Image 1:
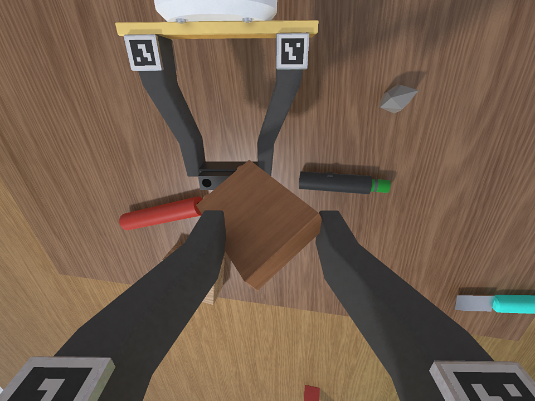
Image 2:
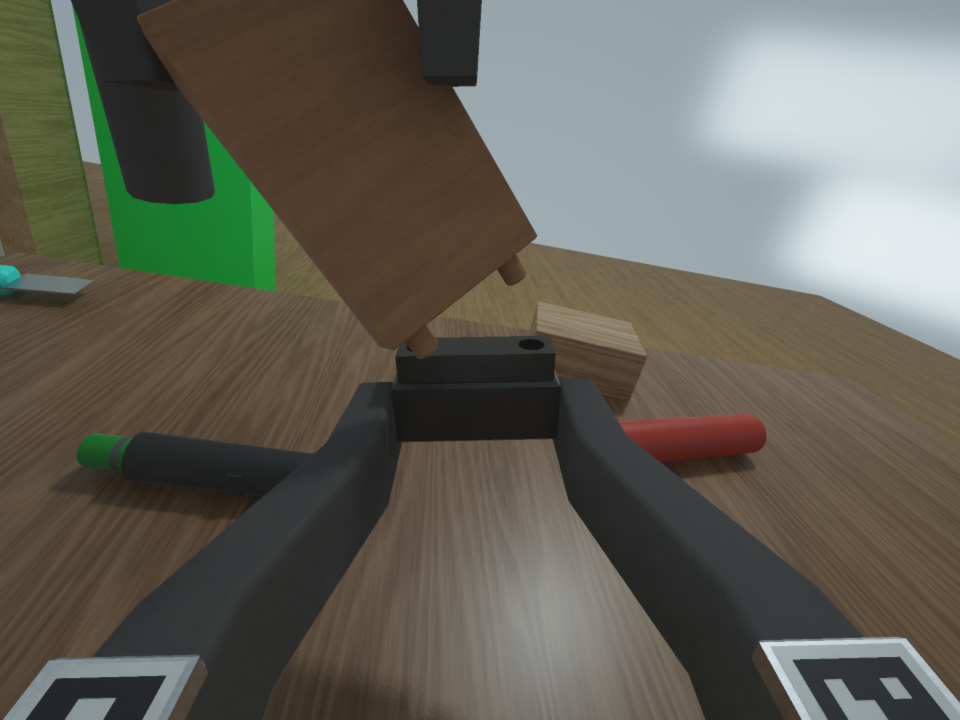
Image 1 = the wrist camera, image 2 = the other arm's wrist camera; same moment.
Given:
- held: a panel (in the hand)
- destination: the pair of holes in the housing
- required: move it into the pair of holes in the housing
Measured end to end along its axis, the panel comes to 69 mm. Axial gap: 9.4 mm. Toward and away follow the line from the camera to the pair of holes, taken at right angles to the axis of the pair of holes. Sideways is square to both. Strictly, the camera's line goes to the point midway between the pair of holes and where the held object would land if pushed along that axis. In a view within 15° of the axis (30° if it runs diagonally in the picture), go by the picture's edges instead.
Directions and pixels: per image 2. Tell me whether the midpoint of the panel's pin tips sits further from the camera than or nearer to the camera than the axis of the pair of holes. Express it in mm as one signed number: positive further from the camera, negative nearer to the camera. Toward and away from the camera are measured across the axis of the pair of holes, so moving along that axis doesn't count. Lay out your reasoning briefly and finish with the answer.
Image 2: tip at [475, 315], pair of holes at [475, 345]
Image 1: tip at [223, 183], pair of holes at [227, 183]
Let g be the gap along the axis, d the offset away from image 2's camera, and s the offset to the right in image 2
s ≈ 0.1 mm
In image 2 it looks 6.8 mm out along the axis: 0.9 g + 0.43 d = 6.8
In image 1 it looks 0.8 mm out along the axis: 0.45 g + 0.82 d + 0.35 s = 0.8
Solving: g = 9.6 mm, d = -4.4 mm
=> -4.4
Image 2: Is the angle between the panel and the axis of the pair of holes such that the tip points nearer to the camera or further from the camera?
nearer
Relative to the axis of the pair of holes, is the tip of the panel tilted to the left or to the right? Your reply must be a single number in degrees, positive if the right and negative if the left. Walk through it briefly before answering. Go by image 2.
Tip at [475, 315]
50 mm back along its center line: [329, 96]
If it were straight, that would be at [469, 40]
The difference has a component of 147.5 px to the left
At about 5.63 px/mm, that's 147.5 / 5.63 = 26.2 mm
Its back end leans asin(26.2 / 50) = 32° that way, so its tip points to the right
=> 32
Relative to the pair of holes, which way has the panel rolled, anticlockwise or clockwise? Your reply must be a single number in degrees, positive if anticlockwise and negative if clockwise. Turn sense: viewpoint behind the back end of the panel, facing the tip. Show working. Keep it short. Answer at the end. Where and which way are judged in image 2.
Across its tip, its midline runs from [419, 360] to [525, 273]
Matched to the pair of holes, that would run from [416, 351] to [538, 276]
So it's rolled about 31° anticlockwise
=> 31
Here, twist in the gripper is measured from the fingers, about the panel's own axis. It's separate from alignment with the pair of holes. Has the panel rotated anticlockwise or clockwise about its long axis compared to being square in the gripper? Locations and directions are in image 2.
anticlockwise
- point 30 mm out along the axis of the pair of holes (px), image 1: [218, 205]
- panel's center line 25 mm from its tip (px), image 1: [241, 202]
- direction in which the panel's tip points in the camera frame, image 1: [-0.51, -0.47, 0.72]
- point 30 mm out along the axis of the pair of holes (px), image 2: [472, 215]
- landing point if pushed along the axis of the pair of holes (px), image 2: [476, 353]
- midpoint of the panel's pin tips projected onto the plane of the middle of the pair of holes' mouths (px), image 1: [226, 177]
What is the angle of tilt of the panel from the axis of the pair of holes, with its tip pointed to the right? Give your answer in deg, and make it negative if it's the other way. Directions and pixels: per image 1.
-31
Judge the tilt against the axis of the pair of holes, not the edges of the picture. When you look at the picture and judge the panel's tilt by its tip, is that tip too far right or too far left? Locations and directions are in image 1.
The tip is too far left.
